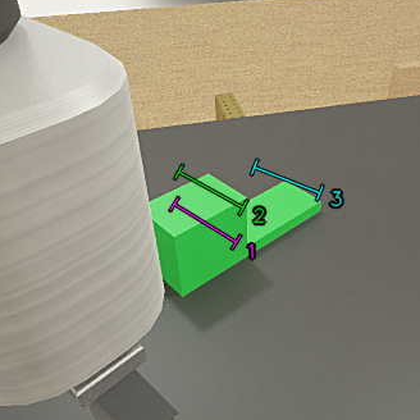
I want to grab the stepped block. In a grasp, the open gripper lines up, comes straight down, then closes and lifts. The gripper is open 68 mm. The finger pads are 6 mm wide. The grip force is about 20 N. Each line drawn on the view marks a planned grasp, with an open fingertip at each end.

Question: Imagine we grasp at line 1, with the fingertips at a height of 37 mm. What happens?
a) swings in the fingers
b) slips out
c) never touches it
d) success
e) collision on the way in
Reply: d
